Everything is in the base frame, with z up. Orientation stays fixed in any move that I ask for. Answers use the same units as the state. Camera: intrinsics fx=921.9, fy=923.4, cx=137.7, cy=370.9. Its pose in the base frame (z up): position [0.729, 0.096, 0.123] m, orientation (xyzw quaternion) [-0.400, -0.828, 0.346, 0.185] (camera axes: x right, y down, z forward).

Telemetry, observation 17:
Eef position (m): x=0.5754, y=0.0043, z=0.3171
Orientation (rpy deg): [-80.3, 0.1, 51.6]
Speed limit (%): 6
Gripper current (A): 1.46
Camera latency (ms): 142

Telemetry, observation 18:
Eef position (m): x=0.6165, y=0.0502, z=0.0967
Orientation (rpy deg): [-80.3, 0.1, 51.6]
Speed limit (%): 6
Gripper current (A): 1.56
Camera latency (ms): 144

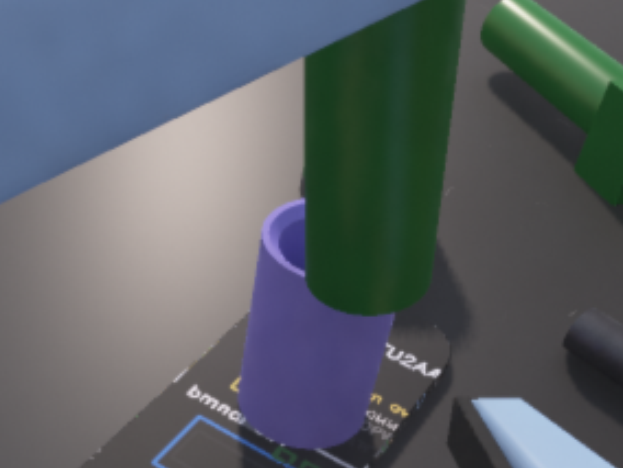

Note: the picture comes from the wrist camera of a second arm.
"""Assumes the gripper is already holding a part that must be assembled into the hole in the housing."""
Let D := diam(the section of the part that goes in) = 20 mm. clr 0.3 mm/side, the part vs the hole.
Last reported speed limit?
6%
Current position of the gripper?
x=0.6165, y=0.0502, z=0.0967
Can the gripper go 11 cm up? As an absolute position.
x=0.6165, y=0.0502, z=0.2067
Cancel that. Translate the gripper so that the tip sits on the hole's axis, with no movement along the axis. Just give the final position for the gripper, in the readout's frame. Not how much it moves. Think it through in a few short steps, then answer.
Now at x=0.6165, y=0.0502, z=0.0967
Move by x=-0.0139, y=-0.0120, z=0.0000
x: 0.6165 - 0.0139 = 0.6026
y: 0.0502 - 0.0120 = 0.0382
z: 0.0967 + 0.0000 = 0.0967
So: x=0.6026, y=0.0382, z=0.0967
